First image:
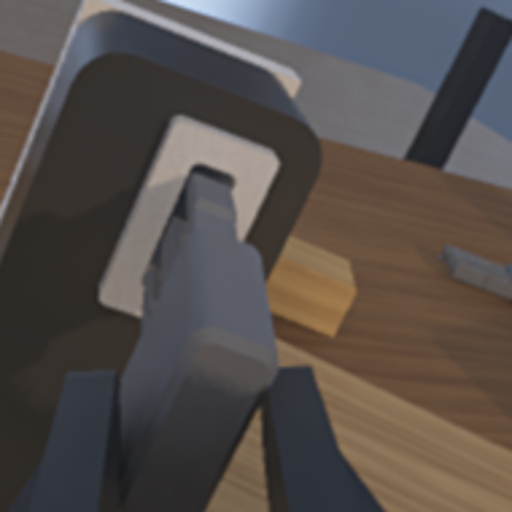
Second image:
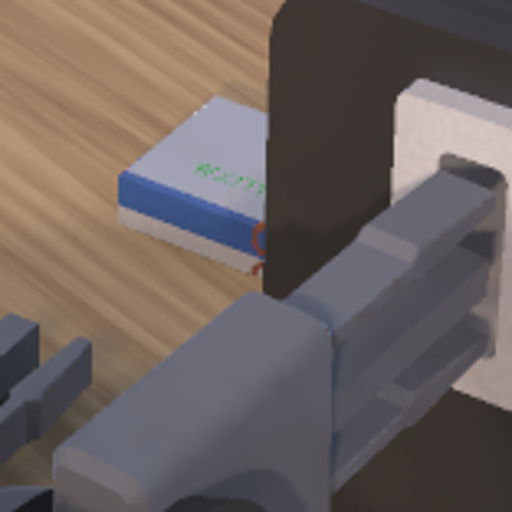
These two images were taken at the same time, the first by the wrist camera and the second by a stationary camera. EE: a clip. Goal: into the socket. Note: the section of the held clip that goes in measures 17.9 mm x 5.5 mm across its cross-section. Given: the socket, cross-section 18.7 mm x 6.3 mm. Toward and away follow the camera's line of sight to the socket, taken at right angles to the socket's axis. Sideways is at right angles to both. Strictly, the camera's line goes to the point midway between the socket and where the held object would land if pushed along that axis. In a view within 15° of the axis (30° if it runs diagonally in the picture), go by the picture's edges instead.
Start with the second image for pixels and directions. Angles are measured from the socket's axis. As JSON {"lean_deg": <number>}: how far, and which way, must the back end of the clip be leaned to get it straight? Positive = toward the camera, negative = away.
{"lean_deg": 4}
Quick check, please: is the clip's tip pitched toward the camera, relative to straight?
Yes
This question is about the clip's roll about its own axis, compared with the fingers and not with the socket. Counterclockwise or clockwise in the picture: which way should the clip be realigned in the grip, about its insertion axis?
counterclockwise
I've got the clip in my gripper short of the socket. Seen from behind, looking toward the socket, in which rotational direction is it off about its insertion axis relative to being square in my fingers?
Clockwise
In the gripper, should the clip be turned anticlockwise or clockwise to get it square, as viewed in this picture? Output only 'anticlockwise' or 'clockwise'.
anticlockwise
